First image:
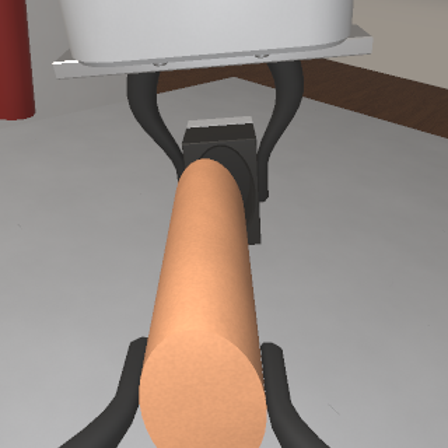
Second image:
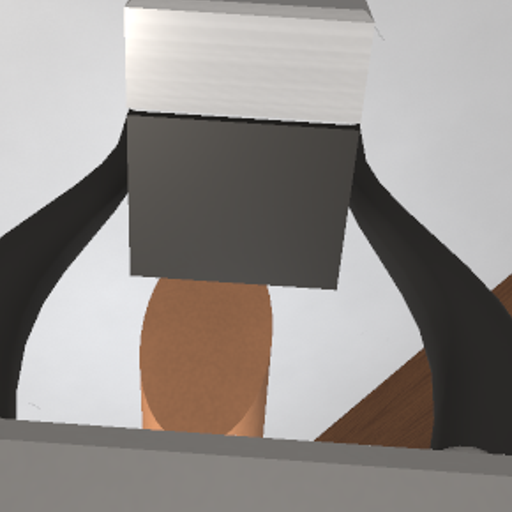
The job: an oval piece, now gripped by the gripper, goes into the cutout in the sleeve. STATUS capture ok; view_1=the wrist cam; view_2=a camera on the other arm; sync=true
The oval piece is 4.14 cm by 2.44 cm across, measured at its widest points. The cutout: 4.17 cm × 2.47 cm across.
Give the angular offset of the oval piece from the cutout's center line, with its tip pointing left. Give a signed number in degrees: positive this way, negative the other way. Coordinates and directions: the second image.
0.5

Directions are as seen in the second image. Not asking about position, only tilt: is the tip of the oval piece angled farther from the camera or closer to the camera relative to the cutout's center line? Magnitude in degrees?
2.9 deg closer

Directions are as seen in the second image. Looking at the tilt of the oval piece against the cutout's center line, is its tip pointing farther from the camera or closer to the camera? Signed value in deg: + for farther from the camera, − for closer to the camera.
-2.9

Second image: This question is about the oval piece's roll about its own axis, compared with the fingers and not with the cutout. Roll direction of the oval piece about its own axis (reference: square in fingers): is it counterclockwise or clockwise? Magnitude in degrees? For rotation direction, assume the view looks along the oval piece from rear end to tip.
8.6 deg counterclockwise

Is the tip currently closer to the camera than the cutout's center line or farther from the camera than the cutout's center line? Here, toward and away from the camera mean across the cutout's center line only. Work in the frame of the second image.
Closer

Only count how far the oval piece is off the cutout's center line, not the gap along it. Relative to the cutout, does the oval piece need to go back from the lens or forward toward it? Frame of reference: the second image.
Back from the lens, 4.9 mm.

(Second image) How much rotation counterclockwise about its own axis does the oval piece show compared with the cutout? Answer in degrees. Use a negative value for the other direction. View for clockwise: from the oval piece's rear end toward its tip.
1.3
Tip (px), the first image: (210,214)
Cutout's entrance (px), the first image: (223,196)
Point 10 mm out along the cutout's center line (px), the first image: (223,206)
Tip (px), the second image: (208,323)
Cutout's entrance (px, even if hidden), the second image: (240,177)
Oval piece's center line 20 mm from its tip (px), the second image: (206,391)
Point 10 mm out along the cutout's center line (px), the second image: (237,221)
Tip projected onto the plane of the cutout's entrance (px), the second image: (213,195)
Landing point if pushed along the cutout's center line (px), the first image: (211,186)

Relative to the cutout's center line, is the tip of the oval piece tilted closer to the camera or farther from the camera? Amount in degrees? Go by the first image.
2.8 deg closer

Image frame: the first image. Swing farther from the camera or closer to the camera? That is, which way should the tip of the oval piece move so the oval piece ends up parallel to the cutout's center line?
Farther
